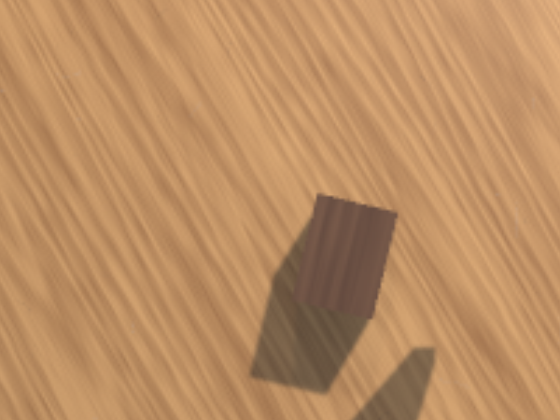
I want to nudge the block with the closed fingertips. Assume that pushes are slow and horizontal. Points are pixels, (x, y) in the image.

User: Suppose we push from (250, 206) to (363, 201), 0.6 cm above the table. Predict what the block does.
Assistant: It slides, and turns clockwise by about 45° (seen from above).

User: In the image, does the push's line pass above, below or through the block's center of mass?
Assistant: Above it
